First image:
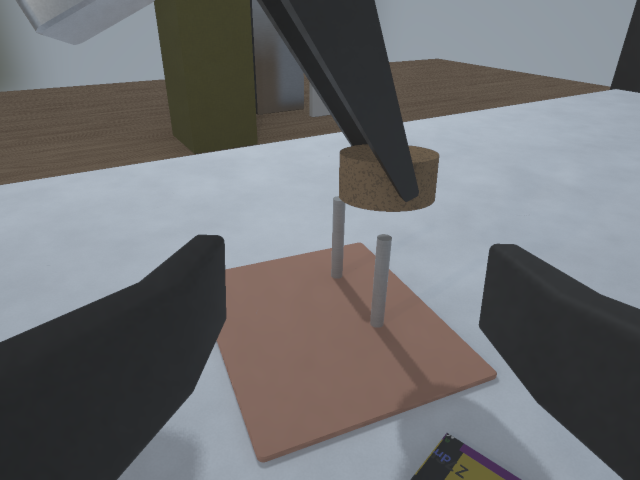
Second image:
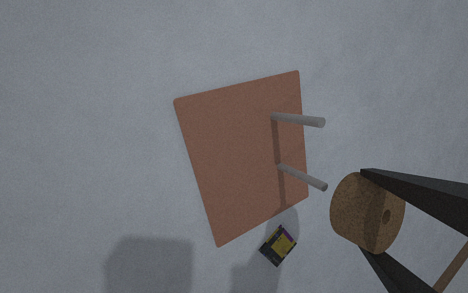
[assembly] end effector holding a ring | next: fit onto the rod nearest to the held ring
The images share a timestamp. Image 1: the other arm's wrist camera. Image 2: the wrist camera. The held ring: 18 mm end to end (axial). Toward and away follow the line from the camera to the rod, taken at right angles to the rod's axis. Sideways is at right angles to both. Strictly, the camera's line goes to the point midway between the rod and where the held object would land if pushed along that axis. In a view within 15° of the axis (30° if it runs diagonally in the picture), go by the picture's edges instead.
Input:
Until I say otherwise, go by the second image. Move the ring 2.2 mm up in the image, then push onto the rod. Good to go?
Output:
No. Swing the ring's rear end 6 degrees down in the image and 3 degrees away from the camera, pivoting on its leading end. Then make that move, and slide it straight on.
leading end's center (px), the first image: (386, 197)
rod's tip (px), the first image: (384, 237)
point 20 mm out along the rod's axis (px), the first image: (388, 194)
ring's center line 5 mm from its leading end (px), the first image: (386, 185)
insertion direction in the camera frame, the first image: [-0.01, 0.88, 0.48]
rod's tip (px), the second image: (324, 187)
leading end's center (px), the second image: (351, 203)
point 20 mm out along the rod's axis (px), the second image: (353, 200)
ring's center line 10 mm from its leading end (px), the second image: (369, 210)
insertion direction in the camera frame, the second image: [-0.45, -0.22, 0.87]
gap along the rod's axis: 19.8 mm
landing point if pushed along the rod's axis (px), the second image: (322, 190)
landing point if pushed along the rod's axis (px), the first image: (382, 239)
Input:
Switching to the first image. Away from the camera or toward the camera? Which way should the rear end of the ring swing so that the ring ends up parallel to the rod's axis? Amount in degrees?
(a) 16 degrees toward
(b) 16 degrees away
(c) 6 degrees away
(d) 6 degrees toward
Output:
d
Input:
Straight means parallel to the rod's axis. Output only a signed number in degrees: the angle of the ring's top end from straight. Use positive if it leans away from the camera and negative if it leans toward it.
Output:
6
